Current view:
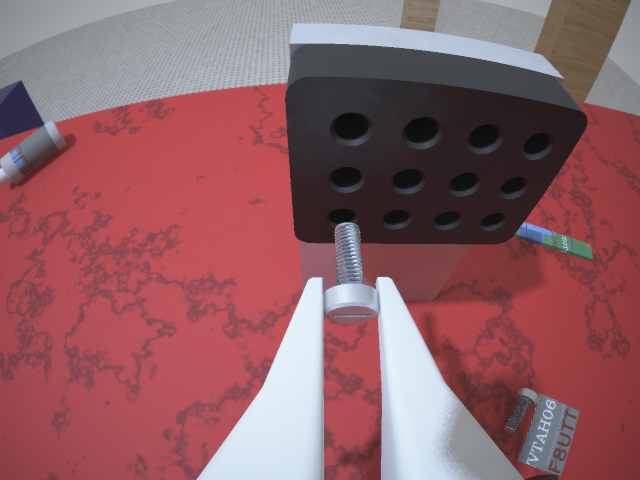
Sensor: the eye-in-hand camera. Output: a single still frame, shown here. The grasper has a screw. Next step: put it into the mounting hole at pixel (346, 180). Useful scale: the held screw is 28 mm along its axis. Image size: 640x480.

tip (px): (347, 229)
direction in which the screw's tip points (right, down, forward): [0.00, -0.83, 0.55]

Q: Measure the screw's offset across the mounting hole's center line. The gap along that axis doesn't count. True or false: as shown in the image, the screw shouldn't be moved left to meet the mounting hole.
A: True

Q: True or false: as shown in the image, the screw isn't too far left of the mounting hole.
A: False
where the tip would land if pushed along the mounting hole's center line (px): (345, 205)

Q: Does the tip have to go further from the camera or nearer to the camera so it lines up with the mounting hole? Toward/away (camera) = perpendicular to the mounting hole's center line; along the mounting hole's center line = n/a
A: nearer

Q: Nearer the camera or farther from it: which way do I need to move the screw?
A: Nearer the camera.
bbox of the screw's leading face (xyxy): [334, 221, 359, 236]
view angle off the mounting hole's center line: 46°
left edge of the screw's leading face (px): (334, 229)
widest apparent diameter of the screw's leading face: 25 px
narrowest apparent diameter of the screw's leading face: 14 px
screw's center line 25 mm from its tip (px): (350, 304)
